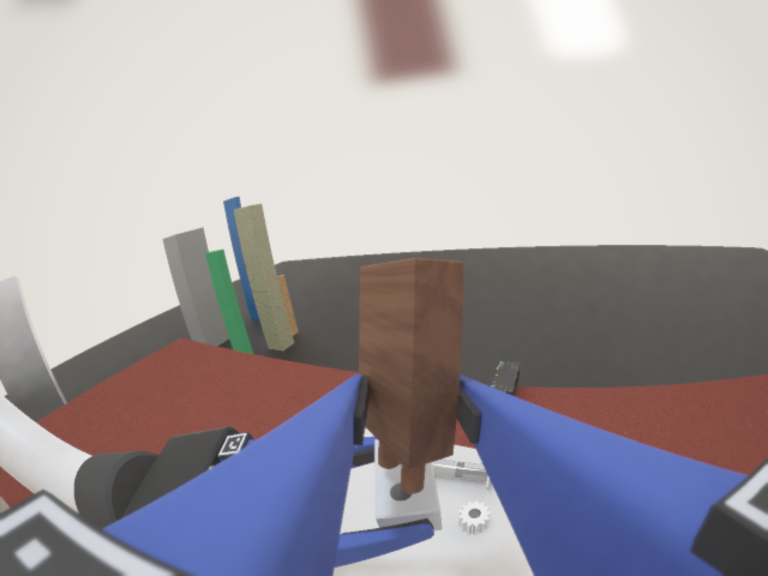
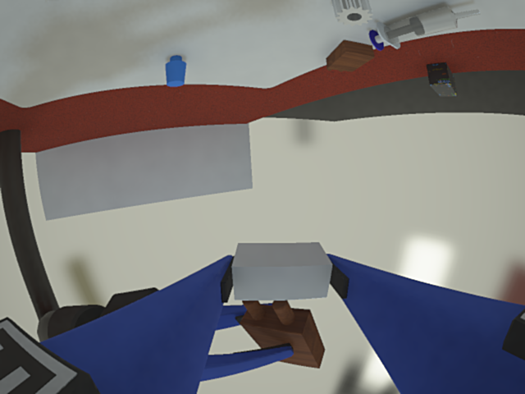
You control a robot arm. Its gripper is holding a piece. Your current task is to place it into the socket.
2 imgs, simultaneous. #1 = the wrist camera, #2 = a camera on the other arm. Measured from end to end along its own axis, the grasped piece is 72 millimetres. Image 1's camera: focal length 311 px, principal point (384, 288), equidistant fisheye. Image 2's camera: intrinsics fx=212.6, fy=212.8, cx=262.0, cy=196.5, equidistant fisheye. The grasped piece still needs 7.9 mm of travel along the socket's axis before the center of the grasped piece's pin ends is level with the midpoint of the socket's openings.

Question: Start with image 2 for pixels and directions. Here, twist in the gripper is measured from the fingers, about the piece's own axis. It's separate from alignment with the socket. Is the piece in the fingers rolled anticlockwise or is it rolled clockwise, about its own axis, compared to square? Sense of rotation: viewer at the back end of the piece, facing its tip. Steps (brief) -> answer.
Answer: Across its tip, its midline runs from (260, 306) to (266, 295)
Square in the fingers, that would run from (263, 306) to (263, 295)
So it's rolled about 26° anticlockwise
So: anticlockwise
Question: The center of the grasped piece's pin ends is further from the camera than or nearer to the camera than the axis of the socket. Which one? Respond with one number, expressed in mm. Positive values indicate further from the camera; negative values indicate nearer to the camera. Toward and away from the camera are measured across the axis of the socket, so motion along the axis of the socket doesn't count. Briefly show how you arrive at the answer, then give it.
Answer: Image 2: tip at (263, 300), socket at (277, 288)
Image 1: tip at (399, 475), socket at (399, 473)
Let g be the gap along the axis, d the offset away from image 2's camera, and s the offset to the right in image 2
s ≈ -6.7 mm
In image 2 it looks 6.4 mm out along the axis: 0.8 g - 0.59 d - 0.02 s = 6.4
In image 1 it looks -0.3 mm across the axis (right is positive): 1.0 d + 0.08 s = -0.3
Solving: g = 8.0 mm, d = 0.2 mm
So: 0.2
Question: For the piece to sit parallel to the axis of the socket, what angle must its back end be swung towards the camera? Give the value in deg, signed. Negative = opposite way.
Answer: 12
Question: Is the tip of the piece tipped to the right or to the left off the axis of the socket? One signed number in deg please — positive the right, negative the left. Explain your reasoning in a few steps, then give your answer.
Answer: Tip at (263, 300)
50 mm back along its center line: (290, 343)
If it were straight, that would be at (263, 358)
The difference has a component of 27.0 px to the right
At about 1.61 px/mm, that's 27.0 / 1.61 = 16.8 mm
Its back end leans asin(16.8 / 50) = 20° that way, so its tip points to the left
So: -20
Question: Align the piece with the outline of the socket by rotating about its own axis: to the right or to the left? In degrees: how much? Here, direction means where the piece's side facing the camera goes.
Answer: right, 26 degrees
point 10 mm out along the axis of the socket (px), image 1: (396, 458)
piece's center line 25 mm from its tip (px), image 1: (401, 412)
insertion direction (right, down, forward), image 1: [0.16, 0.93, 0.34]
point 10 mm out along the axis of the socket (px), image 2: (277, 304)
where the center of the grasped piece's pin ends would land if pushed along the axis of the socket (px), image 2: (263, 288)
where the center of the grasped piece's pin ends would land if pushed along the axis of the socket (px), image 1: (402, 487)
